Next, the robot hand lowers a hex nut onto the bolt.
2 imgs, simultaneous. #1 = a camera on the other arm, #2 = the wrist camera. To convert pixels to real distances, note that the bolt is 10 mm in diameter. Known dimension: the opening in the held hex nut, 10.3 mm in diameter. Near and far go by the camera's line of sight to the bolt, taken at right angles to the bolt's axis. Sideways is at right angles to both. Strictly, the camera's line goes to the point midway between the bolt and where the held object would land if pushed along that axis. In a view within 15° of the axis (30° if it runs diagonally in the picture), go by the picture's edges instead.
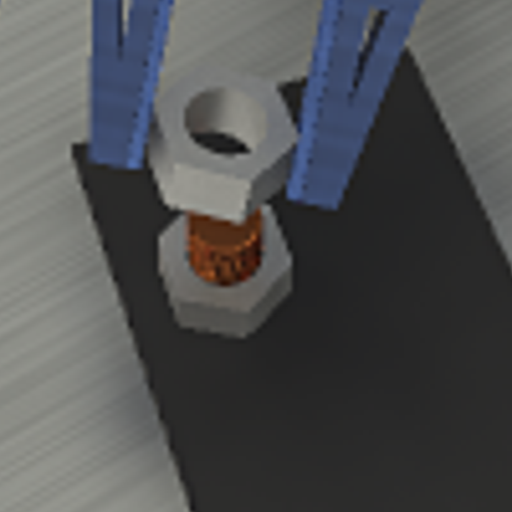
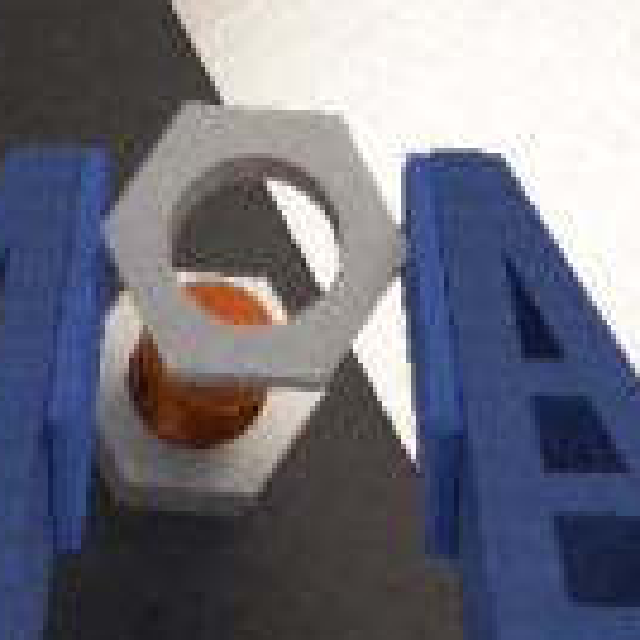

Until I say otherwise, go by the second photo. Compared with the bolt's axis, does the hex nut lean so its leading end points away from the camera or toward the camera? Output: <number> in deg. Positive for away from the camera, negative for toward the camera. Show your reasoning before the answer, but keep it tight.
If it were straight, the hex nut would be seen about 19° from end-on
It's seen about 8° from end-on
Its rear end leans 19 - 8 = 11° toward the camera, so its leading end points away from the camera
Answer: +11
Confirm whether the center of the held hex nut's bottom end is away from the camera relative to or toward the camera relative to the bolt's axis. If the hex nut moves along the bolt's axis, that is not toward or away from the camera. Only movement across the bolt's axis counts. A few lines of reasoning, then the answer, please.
The second photo: leading end at [254, 259], bolt at [211, 345]
The first photo: leading end at [215, 164], bolt at [225, 217]
Let g be the gap along the axis, d the offset away from the second photo's camera, and s the offset to the right in the second photo
s ≈ 0.5 mm
In the second photo it looks 6.0 mm out along the axis: 0.28 g + 0.96 d - 0.01 s = 6.0
In the first photo it looks 6.4 mm out along the axis: 0.47 g - 0.77 d + 0.43 s = 6.4
Solving: g = 15.8 mm, d = 1.6 mm
Answer: away
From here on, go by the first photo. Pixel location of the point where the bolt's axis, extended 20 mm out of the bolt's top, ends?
[225, 138]
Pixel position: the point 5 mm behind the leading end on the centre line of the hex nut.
[221, 139]
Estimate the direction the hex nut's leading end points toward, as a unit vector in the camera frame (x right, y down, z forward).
[-0.15, 0.70, 0.69]
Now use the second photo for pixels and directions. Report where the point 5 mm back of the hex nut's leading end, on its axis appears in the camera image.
[254, 248]
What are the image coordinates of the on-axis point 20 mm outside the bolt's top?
[246, 259]
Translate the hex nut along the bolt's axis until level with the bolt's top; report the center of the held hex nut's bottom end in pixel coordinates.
[226, 327]
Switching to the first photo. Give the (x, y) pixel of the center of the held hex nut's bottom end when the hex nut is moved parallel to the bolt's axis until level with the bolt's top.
[215, 224]
